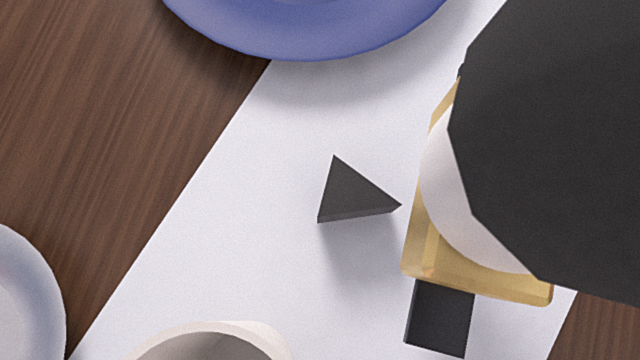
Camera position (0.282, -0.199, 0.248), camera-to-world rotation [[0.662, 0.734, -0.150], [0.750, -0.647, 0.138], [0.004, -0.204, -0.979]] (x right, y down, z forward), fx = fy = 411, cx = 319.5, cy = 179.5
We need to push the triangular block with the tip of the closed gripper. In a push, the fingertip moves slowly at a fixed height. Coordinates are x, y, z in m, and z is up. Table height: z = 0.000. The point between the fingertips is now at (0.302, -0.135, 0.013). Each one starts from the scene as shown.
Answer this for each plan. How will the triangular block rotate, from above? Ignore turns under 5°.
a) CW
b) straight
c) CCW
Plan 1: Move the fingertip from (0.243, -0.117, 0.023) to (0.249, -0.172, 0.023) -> c
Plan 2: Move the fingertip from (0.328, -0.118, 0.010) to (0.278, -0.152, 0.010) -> b
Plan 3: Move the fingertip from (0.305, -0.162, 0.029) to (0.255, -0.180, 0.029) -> a
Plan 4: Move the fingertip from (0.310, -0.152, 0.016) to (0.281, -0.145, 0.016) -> c
